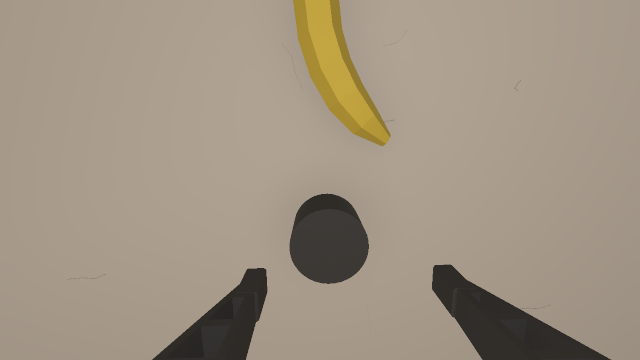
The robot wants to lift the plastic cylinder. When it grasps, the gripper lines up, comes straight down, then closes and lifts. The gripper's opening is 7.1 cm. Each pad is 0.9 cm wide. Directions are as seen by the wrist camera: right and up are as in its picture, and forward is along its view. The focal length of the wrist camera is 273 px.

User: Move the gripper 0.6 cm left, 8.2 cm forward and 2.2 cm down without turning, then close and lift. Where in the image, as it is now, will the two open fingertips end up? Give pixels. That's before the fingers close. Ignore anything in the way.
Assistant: (280, 270) and (378, 268)

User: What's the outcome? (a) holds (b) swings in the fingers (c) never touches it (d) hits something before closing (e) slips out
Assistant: e
